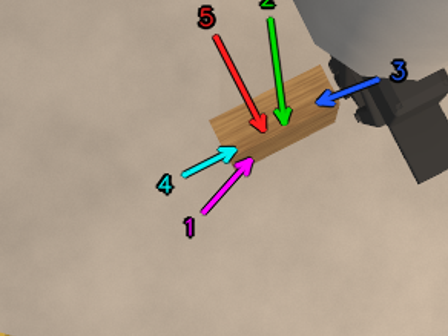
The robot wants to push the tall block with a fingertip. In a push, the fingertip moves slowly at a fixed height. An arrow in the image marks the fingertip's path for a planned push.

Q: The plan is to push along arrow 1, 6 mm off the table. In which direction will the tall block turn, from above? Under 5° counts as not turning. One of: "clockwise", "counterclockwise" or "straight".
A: straight
